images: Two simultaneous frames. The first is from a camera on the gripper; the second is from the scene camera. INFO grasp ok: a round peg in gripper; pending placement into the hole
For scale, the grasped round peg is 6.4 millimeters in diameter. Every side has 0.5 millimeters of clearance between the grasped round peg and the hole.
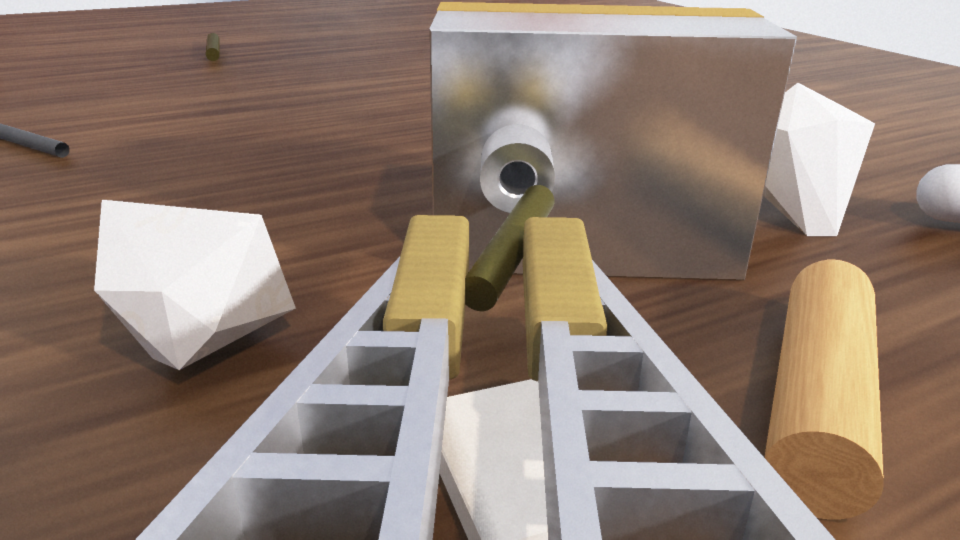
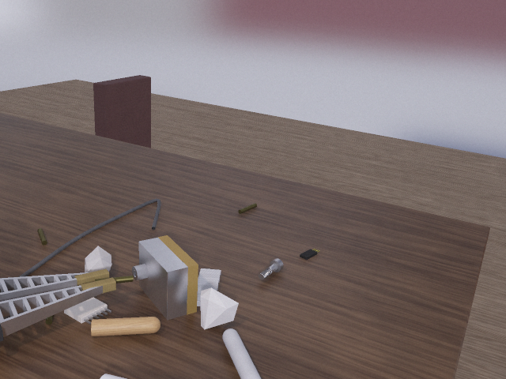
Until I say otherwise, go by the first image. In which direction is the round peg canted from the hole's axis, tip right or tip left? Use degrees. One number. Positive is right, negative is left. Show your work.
Tip at x=539, y=199
30 mm back along its center line: x=493, y=270
If it were straight, that would be at x=546, y=271
The difference has a component of 53.3 px left
At about 6.07 px/mm, that's 53.3 / 6.07 = 8.8 mm
Its rear end leans asin(8.8 / 30) = 17° that way, so its tip points right
Answer: 17

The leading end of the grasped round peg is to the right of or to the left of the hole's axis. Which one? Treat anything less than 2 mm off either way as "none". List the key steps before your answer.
Tip at x=539, y=199, hole at x=517, y=179
Gap along the axis ≈ 3.5 mm
Pushed straight in, it lands at x=538, y=193
Its miss has a component of 19.6 px right
Scale that way ≈ 4.94 px/mm
Offset = 19.6 / 4.94 = 4.0 mm
Answer: right

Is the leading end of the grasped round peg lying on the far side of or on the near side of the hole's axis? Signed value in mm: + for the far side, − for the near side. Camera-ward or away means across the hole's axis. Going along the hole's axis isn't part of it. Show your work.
The first image: tip at x=539, y=199, hole at x=517, y=179
The second image: tip at x=133, y=278, hole at x=134, y=273
Let g be the gap along the axis, d the offset away from the first image's camera, and s the offset to the right in the first image
s ≈ 4.0 mm
In the first image it looks 4.3 mm out along the axis: 0.37 g + 0.93 d - 0.03 s = 4.3
In the second image it looks 2.6 mm out along the axis: 0.95 g + 0.13 d - 0.28 s = 2.6
Solving: g = 3.5 mm, d = 3.4 mm
Answer: 3.4
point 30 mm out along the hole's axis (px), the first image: x=520, y=245
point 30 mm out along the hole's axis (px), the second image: x=106, y=280
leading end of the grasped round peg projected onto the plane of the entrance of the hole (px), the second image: x=136, y=277

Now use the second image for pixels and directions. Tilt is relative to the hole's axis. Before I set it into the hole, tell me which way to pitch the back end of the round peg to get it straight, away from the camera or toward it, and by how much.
Toward the camera by 15°

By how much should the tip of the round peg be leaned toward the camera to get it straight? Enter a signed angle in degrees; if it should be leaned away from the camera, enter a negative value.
-15°
